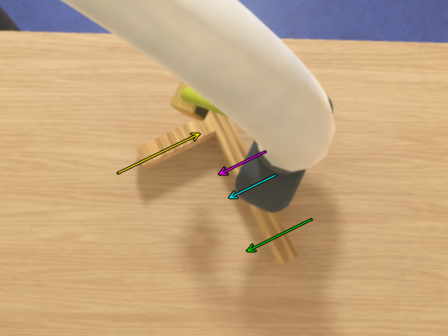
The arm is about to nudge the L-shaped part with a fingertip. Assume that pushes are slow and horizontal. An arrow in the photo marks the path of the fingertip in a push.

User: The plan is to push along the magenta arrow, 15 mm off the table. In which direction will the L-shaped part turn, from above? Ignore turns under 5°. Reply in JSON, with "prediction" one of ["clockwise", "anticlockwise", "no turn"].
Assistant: {"prediction": "no turn"}
